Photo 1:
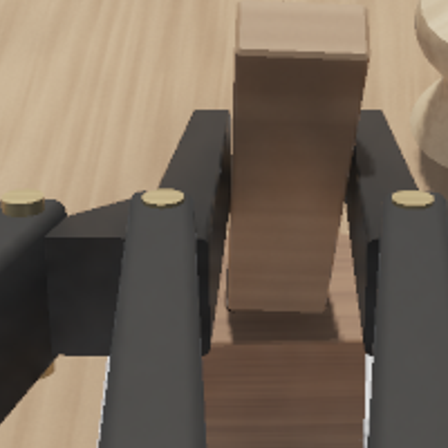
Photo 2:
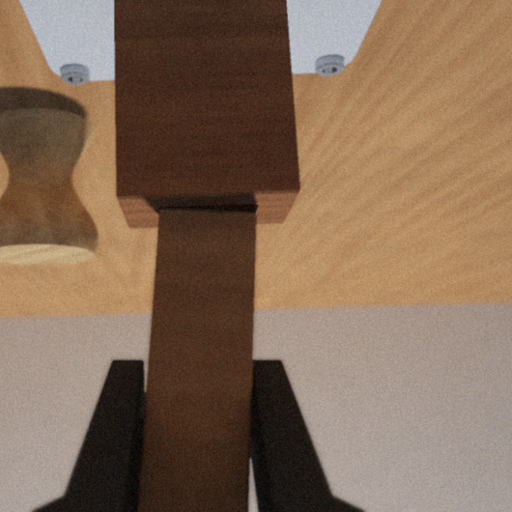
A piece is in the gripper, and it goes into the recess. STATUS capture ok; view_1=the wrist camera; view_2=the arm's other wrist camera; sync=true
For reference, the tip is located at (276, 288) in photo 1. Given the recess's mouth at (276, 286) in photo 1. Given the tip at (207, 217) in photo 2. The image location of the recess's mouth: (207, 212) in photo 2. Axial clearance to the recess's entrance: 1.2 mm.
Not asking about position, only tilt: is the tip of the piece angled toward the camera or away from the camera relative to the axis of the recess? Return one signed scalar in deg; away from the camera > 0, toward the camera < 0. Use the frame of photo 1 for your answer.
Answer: +6
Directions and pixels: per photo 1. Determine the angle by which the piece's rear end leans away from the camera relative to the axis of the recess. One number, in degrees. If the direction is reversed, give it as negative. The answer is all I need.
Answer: -6
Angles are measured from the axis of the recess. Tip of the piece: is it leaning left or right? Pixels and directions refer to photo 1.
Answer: Left.
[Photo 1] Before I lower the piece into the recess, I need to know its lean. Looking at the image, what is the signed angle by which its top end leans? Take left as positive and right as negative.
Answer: -5°
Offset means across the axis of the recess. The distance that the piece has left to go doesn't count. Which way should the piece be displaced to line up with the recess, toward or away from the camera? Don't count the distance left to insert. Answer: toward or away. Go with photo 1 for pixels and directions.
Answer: away
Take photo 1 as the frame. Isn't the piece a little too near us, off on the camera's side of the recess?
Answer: Yes
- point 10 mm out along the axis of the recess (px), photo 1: (273, 250)
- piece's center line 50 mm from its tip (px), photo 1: (295, 99)
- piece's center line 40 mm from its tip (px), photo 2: (194, 471)
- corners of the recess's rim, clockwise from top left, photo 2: (156, 207), (259, 203), (254, 217), (159, 220)
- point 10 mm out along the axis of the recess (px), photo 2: (209, 271)
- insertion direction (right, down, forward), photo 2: [-0.04, -0.97, 0.23]
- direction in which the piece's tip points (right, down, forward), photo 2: [0.05, -0.94, 0.32]
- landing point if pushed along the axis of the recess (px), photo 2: (207, 210)
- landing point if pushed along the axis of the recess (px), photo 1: (276, 292)
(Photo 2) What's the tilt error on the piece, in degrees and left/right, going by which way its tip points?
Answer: 5° right
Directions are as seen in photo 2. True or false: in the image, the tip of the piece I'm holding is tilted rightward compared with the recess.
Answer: True
